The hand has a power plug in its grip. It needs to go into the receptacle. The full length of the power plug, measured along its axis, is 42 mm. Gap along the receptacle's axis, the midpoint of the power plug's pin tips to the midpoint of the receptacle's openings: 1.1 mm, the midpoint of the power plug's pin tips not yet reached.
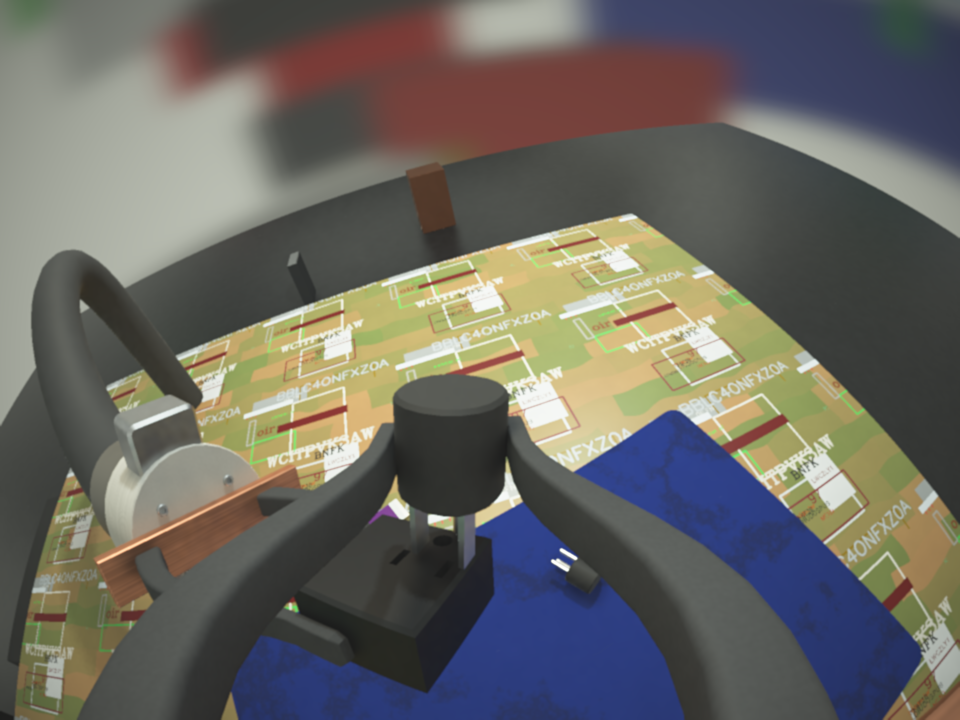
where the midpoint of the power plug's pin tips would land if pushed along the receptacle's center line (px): (452, 547)
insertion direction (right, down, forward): [0.05, 0.98, 0.18]
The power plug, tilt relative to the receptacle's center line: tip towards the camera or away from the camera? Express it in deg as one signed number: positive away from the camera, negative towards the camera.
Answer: +5
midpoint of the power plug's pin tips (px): (452, 543)
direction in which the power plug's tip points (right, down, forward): [-0.02, 0.97, 0.25]
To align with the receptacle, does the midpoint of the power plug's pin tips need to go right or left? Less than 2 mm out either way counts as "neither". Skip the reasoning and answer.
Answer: left
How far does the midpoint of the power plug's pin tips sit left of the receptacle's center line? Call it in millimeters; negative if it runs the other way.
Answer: -5.4
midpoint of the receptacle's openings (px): (431, 552)
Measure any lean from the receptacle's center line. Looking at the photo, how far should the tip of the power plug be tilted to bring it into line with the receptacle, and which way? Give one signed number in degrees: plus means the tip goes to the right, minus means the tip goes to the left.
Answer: 4°
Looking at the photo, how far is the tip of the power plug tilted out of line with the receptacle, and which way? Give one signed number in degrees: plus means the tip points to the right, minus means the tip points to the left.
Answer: -4°
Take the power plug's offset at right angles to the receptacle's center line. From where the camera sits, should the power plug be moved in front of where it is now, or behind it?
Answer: in front
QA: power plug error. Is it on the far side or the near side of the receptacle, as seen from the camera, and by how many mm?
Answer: Far side, 1.5 mm
